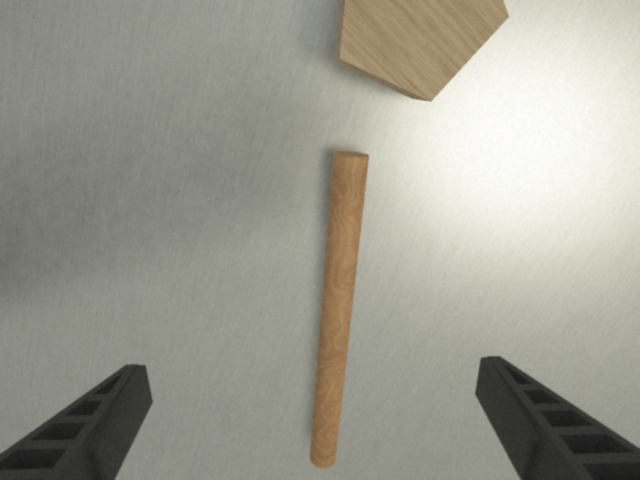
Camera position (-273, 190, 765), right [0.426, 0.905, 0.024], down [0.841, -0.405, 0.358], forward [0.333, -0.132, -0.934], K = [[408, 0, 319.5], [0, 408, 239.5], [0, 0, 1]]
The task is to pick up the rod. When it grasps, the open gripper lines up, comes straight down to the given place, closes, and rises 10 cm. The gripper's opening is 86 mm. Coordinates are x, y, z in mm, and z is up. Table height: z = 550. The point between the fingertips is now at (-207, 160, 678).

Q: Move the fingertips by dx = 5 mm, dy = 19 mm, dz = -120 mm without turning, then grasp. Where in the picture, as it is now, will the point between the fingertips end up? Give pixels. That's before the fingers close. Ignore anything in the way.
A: (349, 222)

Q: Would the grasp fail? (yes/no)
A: no

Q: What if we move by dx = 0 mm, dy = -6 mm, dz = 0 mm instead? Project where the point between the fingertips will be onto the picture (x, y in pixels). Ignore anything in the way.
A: (293, 387)

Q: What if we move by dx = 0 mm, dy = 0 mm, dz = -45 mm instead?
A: (313, 296)

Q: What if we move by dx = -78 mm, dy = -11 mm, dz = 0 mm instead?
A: (102, 117)

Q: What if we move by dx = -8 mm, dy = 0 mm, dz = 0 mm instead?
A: (300, 355)
